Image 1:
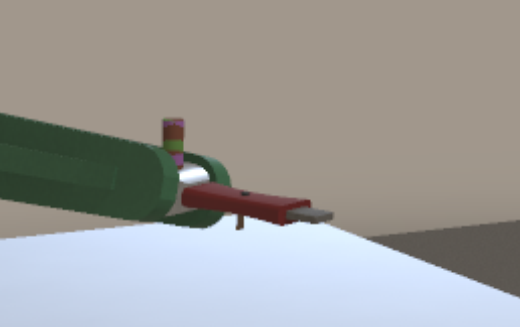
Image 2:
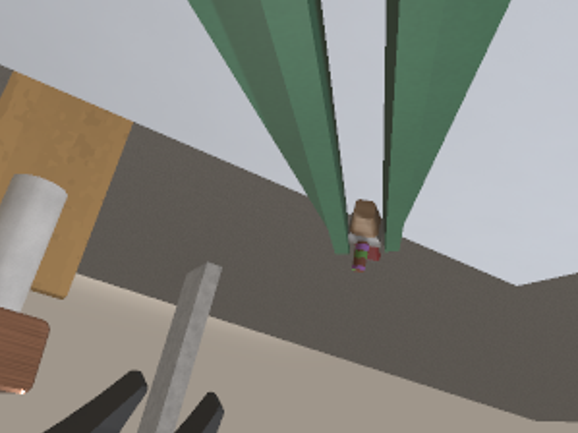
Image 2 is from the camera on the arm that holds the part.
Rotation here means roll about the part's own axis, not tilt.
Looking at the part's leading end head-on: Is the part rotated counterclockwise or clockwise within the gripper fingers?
counterclockwise
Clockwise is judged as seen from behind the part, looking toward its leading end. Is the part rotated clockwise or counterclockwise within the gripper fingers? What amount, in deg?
clockwise, 14°
